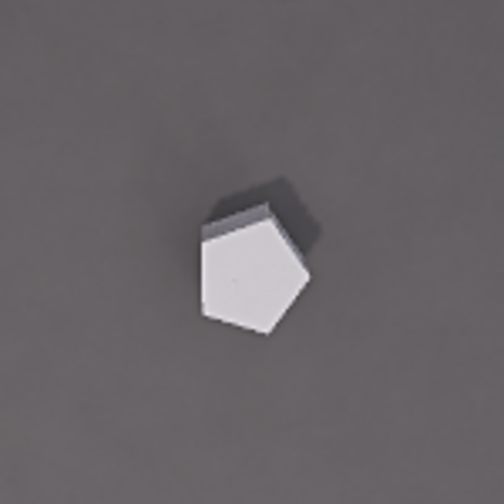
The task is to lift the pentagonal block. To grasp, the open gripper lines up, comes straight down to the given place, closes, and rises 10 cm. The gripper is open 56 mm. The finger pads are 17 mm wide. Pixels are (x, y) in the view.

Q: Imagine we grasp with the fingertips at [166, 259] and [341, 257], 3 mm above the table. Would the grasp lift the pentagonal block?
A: Yes.
